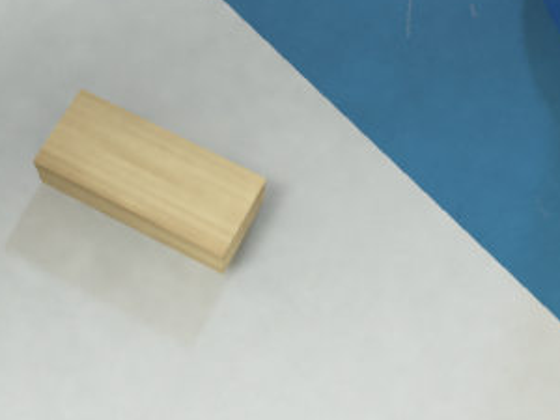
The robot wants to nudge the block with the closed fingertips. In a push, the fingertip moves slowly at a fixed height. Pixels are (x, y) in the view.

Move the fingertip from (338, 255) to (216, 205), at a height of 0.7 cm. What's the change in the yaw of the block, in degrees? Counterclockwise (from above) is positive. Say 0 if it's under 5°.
0
